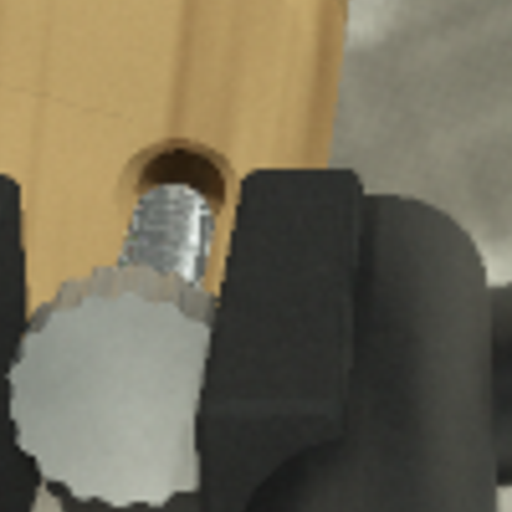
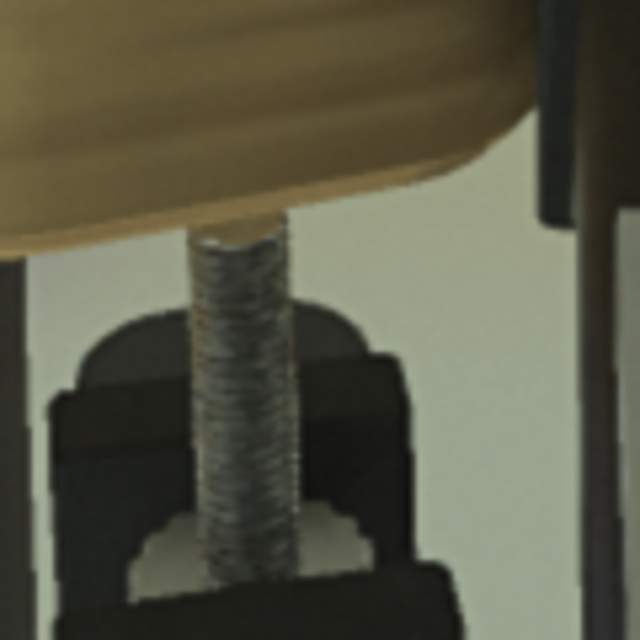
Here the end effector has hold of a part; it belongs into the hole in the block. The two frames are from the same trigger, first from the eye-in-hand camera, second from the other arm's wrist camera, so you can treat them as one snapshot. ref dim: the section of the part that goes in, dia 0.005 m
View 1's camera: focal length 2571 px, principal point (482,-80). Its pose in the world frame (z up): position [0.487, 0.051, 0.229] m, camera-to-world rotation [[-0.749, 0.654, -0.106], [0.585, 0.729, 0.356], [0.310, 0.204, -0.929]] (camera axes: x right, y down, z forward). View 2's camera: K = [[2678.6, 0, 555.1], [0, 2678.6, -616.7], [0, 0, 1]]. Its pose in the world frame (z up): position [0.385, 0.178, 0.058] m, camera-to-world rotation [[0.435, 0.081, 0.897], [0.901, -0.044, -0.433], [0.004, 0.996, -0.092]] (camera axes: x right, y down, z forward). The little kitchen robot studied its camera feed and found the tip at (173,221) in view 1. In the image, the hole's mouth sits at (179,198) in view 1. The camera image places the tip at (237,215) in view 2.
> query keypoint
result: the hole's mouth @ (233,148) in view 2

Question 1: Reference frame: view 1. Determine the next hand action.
It's lined up and straight, so guide it straight in.
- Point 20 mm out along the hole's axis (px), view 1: (141,345)
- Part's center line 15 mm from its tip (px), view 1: (143,333)
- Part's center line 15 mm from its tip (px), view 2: (248,492)
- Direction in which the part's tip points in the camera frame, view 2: [-0.01, -0.98, -0.22]
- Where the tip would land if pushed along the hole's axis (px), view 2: (234,148)
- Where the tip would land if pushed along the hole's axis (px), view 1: (179,198)
